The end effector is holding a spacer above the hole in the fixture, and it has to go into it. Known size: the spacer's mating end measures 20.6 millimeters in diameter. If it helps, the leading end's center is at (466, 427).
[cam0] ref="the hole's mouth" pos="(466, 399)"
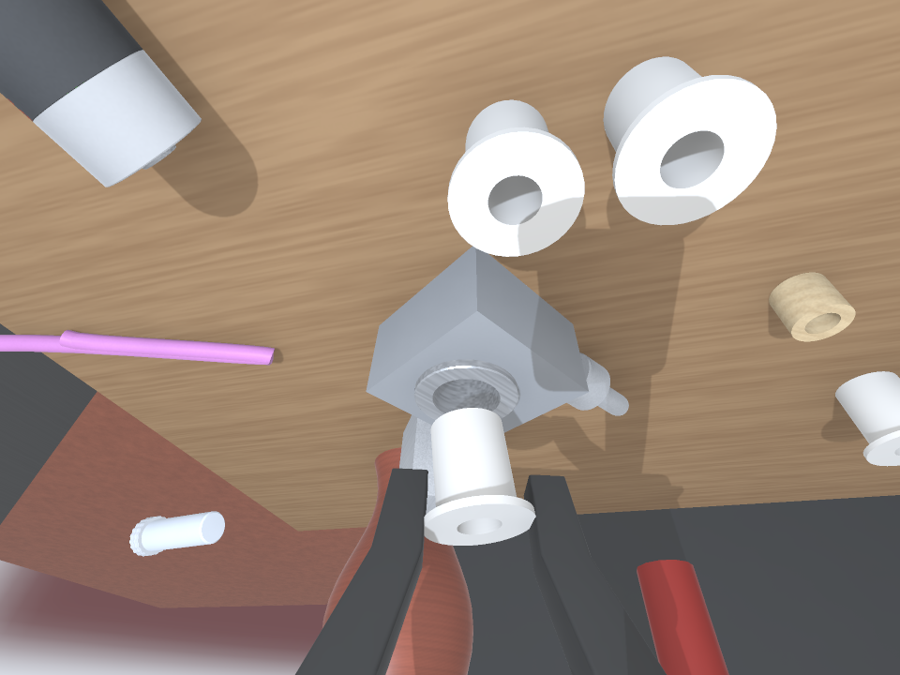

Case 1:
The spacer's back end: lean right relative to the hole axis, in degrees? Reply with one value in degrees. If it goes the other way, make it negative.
+7

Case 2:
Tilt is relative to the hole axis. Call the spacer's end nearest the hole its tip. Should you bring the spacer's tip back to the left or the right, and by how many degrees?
The right, 7°

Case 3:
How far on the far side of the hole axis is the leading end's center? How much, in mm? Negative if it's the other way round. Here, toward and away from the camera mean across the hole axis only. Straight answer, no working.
-2

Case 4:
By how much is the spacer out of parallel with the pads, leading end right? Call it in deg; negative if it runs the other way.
-7

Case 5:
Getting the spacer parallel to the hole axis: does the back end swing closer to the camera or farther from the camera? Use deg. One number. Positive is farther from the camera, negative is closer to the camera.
0
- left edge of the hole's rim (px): (432, 399)
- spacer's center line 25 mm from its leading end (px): (478, 516)
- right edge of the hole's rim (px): (500, 399)
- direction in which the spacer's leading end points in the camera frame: [-0.09, -0.73, 0.68]

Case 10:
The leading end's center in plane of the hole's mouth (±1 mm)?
no
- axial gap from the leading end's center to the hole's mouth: 12 mm
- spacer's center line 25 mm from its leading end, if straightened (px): (466, 516)
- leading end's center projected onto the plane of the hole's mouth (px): (466, 395)
